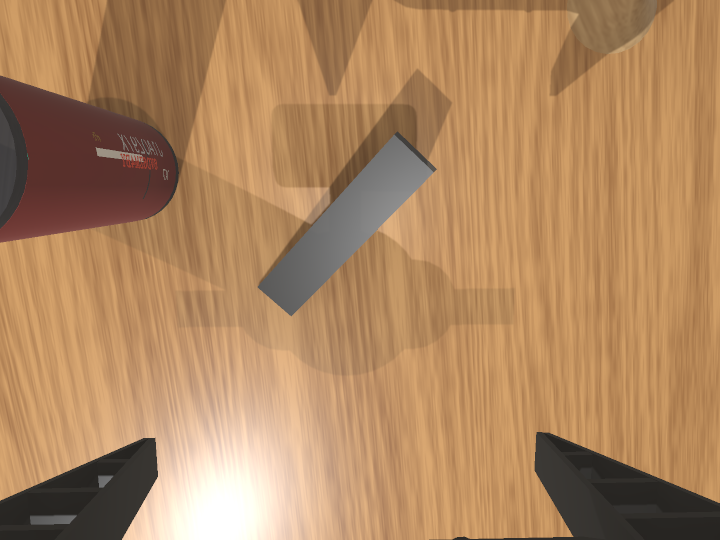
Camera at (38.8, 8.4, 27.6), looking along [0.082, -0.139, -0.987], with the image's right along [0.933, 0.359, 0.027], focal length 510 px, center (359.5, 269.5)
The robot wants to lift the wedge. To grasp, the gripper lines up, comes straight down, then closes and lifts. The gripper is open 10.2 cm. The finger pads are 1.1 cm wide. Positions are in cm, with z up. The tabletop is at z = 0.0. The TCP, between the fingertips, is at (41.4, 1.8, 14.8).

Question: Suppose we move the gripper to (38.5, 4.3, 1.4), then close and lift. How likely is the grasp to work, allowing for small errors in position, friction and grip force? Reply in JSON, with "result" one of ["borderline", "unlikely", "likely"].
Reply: {"result": "unlikely"}
